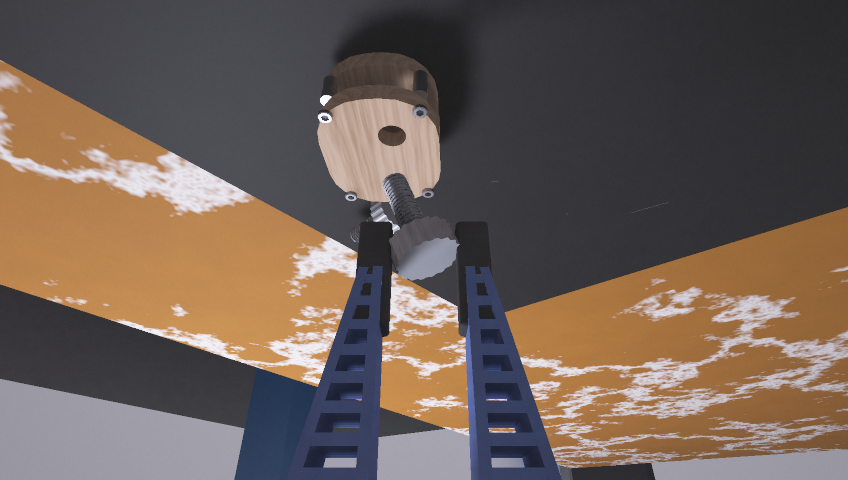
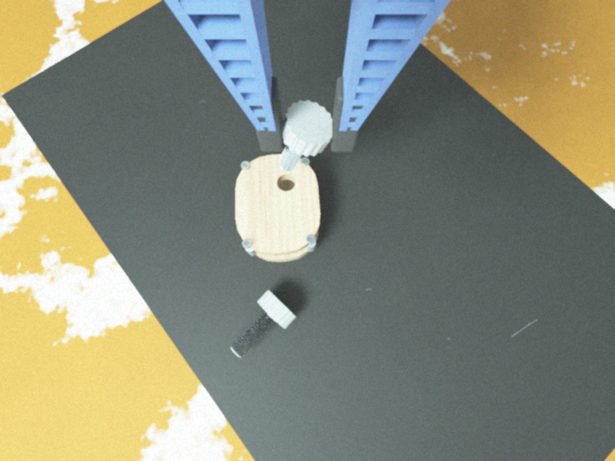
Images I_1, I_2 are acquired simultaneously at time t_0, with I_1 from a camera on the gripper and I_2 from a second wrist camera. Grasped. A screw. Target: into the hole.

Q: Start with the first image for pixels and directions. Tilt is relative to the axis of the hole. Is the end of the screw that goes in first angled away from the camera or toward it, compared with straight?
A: away
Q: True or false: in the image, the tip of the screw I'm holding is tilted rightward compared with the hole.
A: False
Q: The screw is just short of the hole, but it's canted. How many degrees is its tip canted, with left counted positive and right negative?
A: +20°
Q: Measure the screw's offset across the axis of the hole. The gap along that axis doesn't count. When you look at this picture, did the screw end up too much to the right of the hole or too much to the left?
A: right
